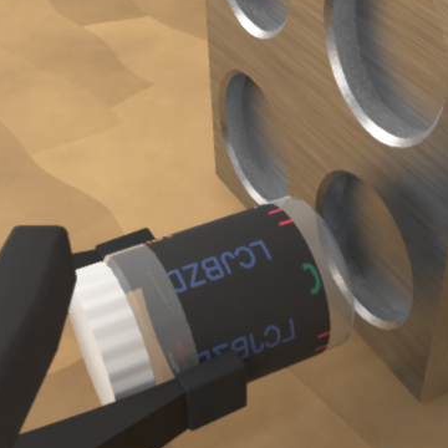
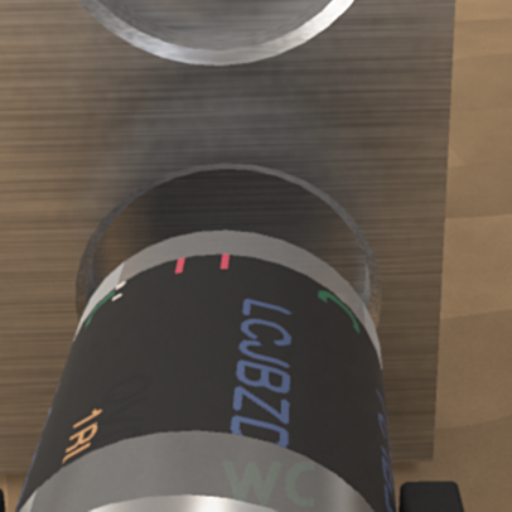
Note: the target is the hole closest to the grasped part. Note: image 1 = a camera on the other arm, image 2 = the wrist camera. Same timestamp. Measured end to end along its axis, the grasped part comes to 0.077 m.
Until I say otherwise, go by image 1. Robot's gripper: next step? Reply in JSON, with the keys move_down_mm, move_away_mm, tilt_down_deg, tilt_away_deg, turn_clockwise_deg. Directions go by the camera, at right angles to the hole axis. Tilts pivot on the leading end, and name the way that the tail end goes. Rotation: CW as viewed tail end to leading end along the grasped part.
{"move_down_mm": -0.2, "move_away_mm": 0.2, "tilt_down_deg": 2, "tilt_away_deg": -2, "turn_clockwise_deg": 0}
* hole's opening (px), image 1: (360,251)
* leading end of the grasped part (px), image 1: (315,270)
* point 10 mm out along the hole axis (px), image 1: (335,261)
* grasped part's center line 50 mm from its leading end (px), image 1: (174,321)
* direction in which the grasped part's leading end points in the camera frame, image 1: [0.89, -0.31, 0.34]
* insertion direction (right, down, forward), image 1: [0.86, -0.34, 0.37]
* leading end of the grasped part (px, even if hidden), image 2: (228,358)
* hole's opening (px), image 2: (229,302)
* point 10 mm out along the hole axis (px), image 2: (228,332)
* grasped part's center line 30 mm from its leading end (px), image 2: (215,477)
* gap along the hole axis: 18.1 mm
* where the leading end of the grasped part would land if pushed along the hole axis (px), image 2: (230,302)
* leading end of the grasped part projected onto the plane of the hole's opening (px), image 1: (361,251)
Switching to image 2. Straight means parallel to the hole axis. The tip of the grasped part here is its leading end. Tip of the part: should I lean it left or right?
Left.
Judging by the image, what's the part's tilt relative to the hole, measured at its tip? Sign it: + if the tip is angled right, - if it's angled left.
2.7°
